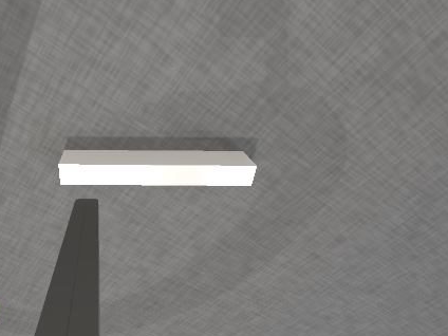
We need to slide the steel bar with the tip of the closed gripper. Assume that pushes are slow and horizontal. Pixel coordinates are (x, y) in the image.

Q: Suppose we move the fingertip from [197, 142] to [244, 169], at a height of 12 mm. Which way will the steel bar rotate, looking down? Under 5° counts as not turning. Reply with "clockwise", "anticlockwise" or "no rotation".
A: clockwise

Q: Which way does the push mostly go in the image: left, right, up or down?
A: right
